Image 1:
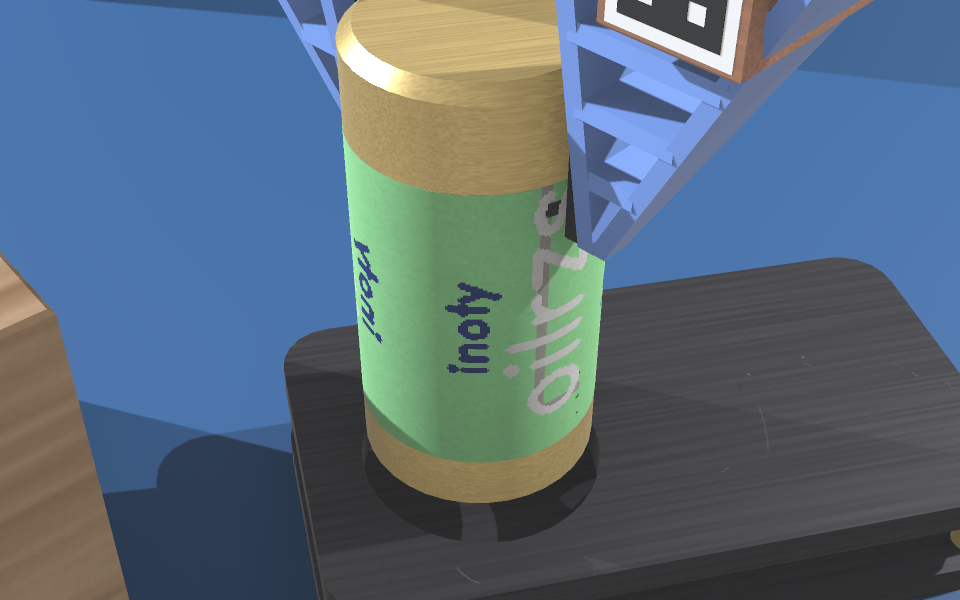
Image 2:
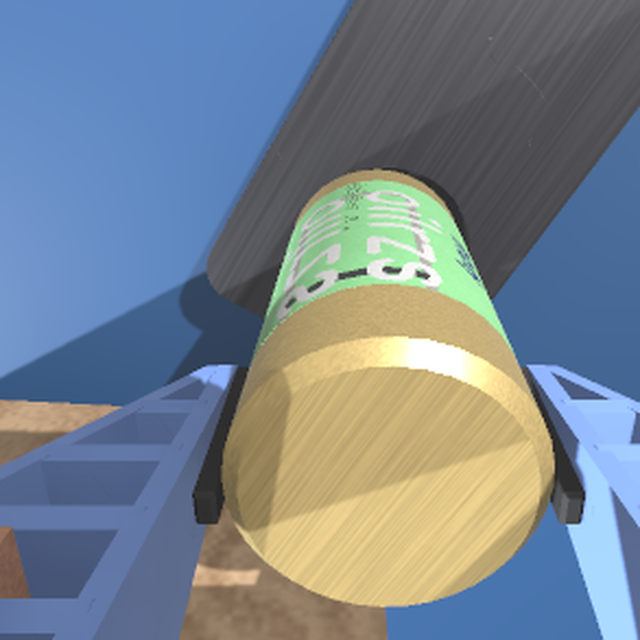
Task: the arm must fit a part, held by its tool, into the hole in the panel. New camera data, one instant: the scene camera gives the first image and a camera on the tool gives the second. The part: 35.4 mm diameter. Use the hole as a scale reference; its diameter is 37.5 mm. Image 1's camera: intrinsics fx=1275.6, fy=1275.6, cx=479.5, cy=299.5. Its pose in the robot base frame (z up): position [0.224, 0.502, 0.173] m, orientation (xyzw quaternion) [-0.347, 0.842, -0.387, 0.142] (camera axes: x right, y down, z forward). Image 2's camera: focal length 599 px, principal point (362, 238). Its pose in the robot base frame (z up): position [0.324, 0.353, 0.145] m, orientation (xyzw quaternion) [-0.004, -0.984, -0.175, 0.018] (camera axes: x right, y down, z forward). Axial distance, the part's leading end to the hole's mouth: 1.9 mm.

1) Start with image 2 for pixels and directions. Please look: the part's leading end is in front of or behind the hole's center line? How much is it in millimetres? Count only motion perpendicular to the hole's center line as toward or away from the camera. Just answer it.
in front, 2.0 mm

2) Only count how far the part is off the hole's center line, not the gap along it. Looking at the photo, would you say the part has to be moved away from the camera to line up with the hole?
Yes

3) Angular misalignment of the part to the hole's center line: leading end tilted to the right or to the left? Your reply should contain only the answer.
right

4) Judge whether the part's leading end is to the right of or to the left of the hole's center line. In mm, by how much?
left, 2.0 mm

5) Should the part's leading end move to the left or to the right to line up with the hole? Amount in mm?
right, 2.0 mm
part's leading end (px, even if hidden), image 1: (478, 426)
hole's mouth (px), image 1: (481, 447)
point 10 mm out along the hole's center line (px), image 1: (483, 403)
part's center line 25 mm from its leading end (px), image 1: (478, 305)
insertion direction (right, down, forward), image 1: [-0.03, 0.75, 0.66]
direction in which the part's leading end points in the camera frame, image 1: [0.00, 0.77, 0.64]
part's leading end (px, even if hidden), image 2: (375, 247)
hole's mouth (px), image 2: (385, 251)
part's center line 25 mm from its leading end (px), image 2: (377, 299)
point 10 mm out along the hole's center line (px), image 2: (388, 269)
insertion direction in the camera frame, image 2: [-0.04, -0.34, 0.94]
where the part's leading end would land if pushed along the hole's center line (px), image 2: (374, 244)
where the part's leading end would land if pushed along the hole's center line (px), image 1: (478, 434)

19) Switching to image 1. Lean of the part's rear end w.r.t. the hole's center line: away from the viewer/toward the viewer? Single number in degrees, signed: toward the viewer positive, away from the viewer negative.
-1

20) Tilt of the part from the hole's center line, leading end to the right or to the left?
right
